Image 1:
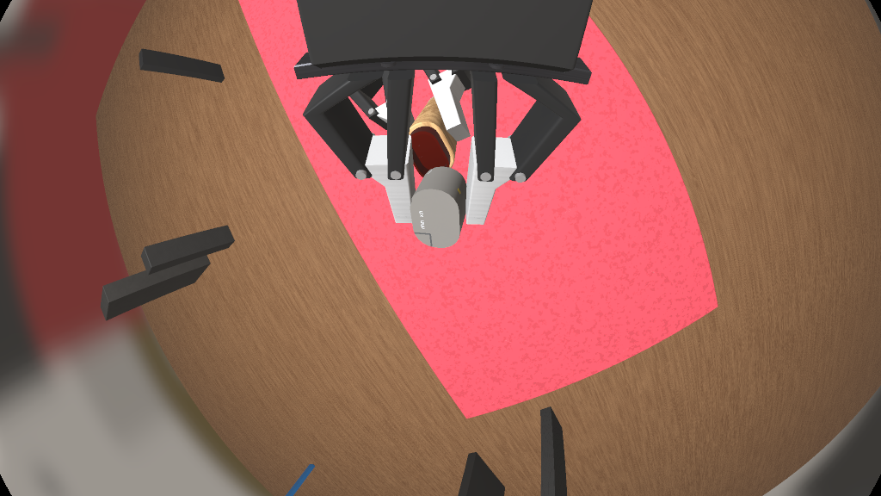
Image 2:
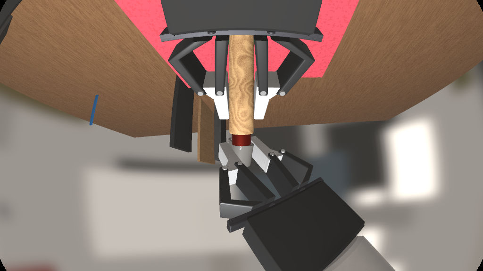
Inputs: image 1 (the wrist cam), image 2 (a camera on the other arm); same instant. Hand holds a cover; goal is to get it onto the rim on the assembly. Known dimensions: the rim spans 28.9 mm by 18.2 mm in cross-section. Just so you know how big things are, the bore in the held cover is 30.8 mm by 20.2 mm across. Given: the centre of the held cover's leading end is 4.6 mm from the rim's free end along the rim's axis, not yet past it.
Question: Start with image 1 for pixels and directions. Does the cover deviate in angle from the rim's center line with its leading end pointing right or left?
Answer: right
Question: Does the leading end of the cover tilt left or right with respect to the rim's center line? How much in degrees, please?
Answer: 7° right
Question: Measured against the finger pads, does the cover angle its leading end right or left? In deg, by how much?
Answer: 12° right
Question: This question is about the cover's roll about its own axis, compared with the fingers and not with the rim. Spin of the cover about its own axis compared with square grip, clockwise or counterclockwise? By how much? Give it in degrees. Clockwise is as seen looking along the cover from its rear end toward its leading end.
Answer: 5° counterclockwise
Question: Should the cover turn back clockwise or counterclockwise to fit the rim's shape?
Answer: counterclockwise
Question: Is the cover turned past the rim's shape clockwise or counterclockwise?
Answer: clockwise
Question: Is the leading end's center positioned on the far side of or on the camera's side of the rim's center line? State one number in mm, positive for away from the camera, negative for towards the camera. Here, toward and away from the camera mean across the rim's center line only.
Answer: +18
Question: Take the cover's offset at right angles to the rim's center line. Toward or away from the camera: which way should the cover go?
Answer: Toward the camera
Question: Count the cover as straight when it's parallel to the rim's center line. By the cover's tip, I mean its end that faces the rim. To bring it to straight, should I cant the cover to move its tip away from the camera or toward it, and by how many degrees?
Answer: Tip away from the camera, 5°
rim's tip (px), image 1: x=427, y=156
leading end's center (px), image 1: x=445, y=195
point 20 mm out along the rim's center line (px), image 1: x=422, y=170
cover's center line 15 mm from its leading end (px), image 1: x=439, y=209
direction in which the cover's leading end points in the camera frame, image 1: [0.22, -0.64, 0.74]
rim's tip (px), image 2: x=241, y=142
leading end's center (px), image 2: x=240, y=141
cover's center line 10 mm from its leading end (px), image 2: x=239, y=149
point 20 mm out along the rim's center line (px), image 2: x=241, y=161
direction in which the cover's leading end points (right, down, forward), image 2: [0.15, -0.97, -0.20]
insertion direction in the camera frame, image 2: [0.00, -0.98, -0.21]
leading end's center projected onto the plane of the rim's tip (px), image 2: x=240, y=137
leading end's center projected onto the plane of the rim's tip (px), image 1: x=445, y=191
